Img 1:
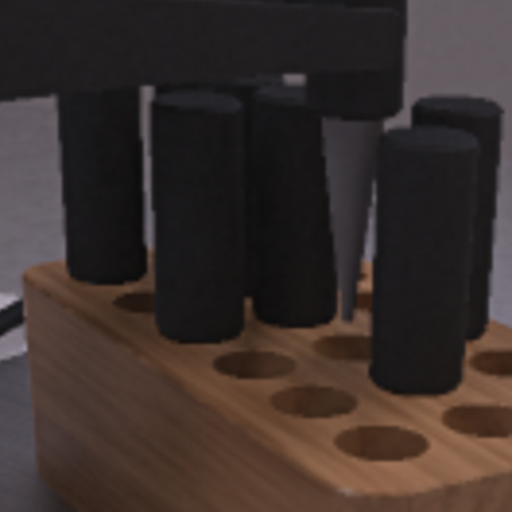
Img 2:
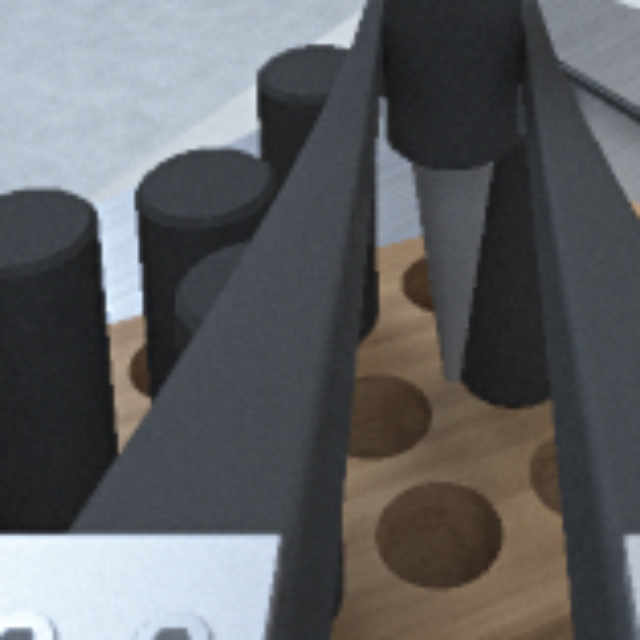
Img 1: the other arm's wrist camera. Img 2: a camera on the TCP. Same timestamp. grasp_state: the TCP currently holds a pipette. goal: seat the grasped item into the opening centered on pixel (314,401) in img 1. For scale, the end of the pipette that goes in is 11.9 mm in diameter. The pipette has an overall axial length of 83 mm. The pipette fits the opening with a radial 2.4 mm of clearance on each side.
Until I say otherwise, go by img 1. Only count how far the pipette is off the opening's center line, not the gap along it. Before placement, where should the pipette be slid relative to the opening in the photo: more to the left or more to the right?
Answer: It should be slid more to the left.
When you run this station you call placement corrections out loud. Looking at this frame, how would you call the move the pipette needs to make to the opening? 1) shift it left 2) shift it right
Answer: 1
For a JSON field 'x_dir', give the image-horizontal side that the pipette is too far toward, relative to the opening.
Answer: right
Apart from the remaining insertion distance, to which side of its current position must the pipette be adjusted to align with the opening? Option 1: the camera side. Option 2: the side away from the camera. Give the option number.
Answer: 1
